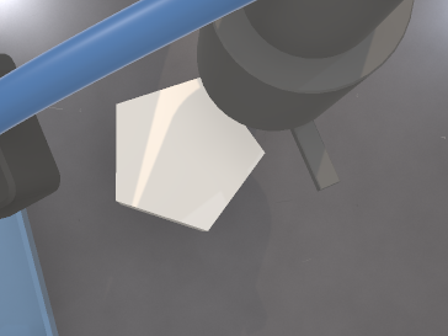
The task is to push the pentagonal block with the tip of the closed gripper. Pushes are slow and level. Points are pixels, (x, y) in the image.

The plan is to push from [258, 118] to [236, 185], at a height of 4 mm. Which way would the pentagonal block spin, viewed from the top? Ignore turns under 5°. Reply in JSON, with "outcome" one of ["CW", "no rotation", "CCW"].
{"outcome": "CW"}

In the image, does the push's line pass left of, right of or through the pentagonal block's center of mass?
Right of it

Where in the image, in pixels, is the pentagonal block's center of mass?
[181, 157]

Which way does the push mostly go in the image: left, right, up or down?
down
